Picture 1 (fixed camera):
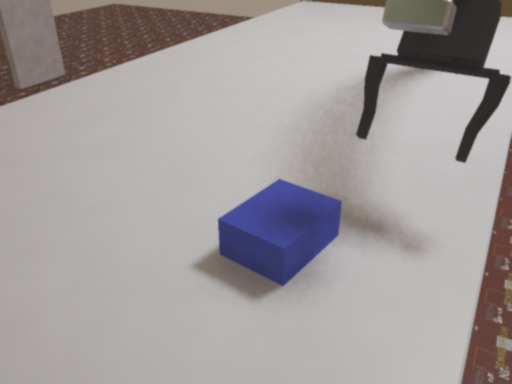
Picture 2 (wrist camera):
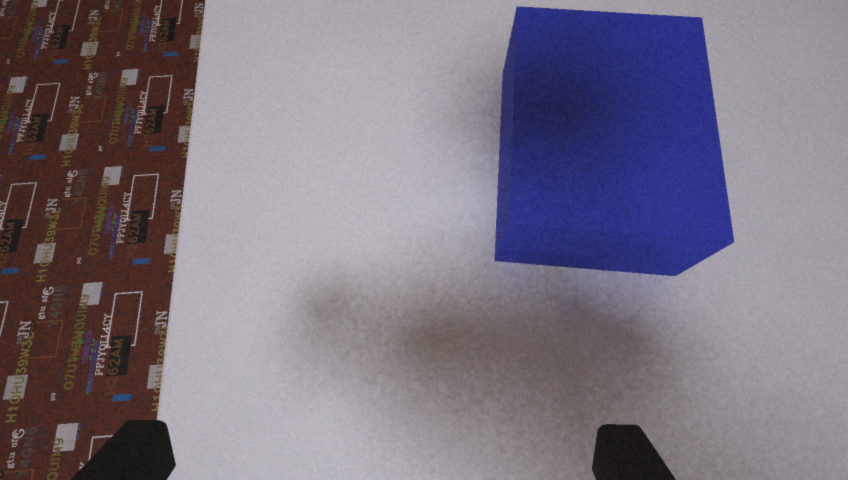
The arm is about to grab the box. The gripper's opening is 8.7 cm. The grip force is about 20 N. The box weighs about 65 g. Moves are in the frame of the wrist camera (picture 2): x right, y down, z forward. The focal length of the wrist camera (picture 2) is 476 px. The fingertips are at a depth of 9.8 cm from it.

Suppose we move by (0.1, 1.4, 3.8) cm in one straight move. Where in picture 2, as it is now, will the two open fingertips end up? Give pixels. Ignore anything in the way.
(243, 437) and (548, 440)

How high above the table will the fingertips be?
3.6 cm

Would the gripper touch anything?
No
